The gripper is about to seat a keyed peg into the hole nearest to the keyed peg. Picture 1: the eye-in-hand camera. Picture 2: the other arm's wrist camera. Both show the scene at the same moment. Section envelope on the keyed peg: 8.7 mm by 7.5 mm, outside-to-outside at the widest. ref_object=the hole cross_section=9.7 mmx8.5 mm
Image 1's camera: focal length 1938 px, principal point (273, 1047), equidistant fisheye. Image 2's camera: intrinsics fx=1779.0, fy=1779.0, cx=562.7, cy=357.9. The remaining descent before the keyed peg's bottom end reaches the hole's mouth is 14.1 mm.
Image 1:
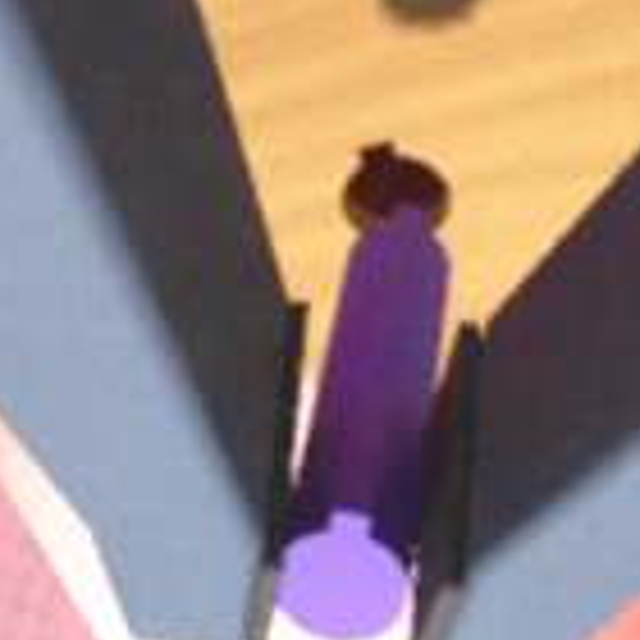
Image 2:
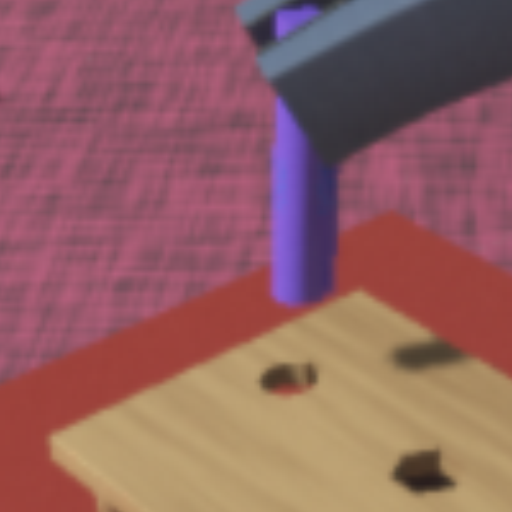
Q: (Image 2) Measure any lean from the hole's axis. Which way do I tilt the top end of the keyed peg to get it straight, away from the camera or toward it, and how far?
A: Toward the camera, 6 degrees
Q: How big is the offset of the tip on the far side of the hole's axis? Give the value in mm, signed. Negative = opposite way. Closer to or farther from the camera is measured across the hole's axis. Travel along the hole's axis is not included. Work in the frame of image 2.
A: 0.5
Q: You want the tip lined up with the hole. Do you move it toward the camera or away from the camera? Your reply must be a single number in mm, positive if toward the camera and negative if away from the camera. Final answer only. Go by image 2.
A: 0.5
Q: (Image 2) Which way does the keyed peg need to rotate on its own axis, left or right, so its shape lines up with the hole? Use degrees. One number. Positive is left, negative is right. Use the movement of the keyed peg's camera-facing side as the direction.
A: -27
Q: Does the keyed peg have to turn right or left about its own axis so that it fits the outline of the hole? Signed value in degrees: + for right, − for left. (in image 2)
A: 27
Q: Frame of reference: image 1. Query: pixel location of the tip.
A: (398, 267)
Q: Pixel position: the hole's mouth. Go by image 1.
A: (396, 200)
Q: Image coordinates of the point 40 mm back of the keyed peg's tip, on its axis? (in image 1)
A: (340, 584)
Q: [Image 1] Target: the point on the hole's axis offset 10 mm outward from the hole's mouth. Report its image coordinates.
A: (395, 269)
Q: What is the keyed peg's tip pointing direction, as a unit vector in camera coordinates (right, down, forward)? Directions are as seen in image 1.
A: [0.13, -0.75, 0.65]
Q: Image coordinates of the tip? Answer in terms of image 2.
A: (299, 293)
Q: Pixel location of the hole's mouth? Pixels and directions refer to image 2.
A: (288, 379)
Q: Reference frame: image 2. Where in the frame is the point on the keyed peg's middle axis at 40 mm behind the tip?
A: (305, 19)
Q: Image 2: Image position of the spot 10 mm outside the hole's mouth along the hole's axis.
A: (282, 321)
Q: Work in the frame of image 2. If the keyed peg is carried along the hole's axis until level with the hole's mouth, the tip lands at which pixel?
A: (307, 375)
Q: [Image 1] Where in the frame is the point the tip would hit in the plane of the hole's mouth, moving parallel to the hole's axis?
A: (399, 170)
